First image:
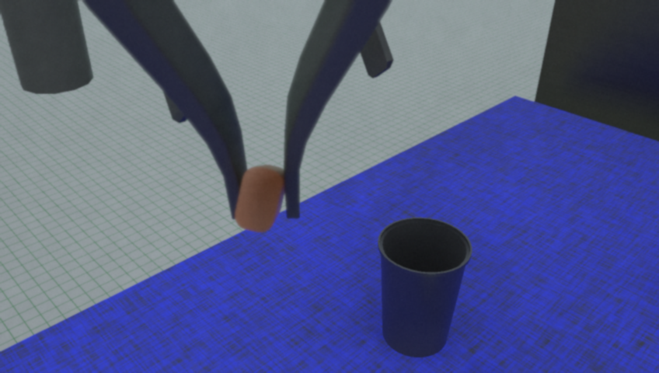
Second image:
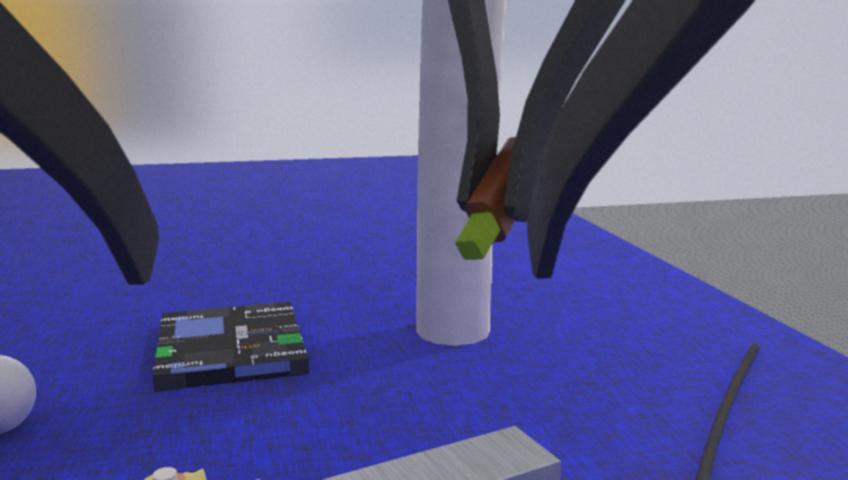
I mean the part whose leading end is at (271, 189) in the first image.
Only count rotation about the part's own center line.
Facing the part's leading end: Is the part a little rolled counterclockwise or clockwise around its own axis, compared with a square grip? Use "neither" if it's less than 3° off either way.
Counterclockwise
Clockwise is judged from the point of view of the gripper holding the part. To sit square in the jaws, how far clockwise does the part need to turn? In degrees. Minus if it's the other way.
-14
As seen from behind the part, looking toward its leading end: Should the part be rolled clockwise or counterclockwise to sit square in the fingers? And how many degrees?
Counterclockwise, 14°
